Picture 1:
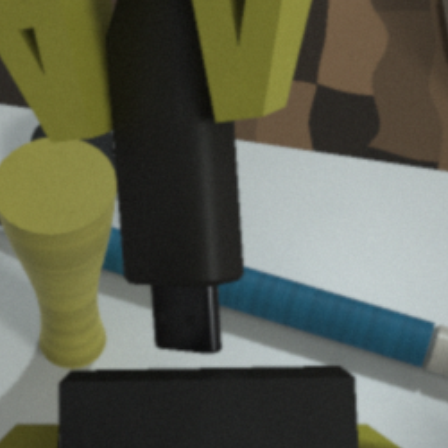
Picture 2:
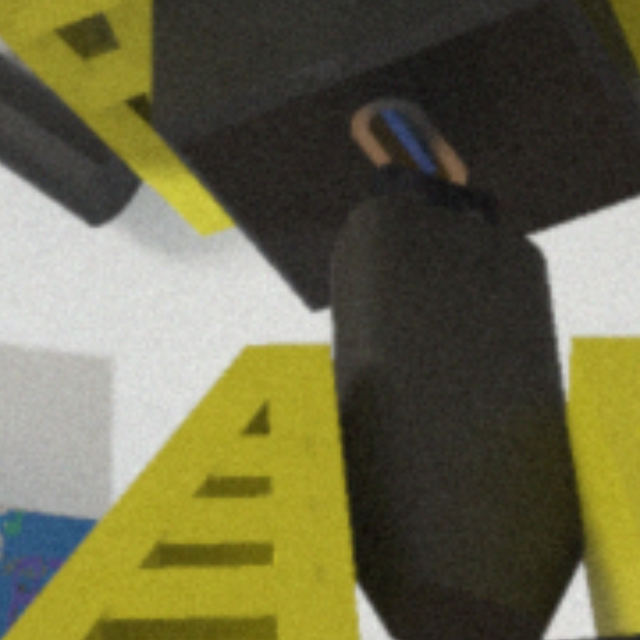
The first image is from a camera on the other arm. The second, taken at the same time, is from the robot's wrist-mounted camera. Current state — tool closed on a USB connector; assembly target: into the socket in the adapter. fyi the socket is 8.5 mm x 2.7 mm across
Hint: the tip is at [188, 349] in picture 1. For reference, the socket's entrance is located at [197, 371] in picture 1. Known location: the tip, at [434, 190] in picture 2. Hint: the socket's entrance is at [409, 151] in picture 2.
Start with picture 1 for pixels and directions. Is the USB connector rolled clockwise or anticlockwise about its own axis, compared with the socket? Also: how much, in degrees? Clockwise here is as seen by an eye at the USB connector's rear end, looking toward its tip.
41 deg anticlockwise
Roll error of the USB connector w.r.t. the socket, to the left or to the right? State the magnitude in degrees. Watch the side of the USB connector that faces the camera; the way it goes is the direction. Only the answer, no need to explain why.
41 deg right
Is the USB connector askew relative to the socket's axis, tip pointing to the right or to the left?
right
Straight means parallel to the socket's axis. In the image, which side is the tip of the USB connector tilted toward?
Right
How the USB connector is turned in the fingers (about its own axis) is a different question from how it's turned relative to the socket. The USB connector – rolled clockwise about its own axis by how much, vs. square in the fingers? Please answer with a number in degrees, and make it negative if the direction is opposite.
22
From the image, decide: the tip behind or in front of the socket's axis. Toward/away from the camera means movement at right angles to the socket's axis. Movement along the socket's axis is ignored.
behind
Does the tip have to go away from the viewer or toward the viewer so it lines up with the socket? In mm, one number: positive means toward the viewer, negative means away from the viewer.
1.6
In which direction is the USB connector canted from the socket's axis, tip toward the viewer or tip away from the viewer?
away
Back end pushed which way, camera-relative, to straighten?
Away from the camera.
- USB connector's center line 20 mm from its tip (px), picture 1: [173, 151]
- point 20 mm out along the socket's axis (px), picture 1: [191, 174]
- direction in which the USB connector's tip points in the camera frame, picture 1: [0.08, 0.99, 0.12]
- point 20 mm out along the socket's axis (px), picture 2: [437, 412]
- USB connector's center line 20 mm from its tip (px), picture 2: [448, 396]
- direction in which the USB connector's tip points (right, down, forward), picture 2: [0.03, -0.54, 0.84]
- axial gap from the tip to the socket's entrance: 2.3 mm
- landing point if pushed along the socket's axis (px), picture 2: [431, 163]
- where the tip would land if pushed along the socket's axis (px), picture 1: [188, 372]
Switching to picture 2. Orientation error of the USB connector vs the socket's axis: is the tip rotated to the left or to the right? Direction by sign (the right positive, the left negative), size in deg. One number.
1
